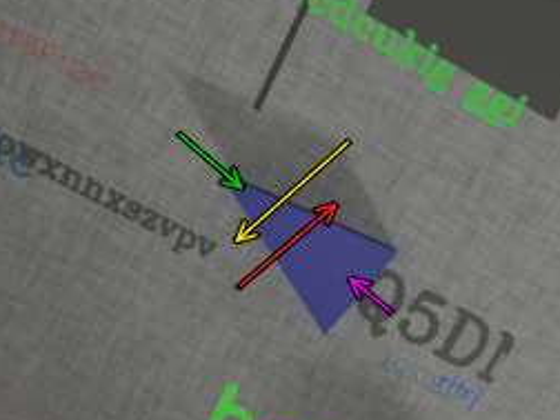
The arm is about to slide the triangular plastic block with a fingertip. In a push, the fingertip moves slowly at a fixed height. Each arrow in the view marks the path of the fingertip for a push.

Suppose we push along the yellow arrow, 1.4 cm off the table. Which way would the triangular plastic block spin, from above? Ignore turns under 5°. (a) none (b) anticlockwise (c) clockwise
b
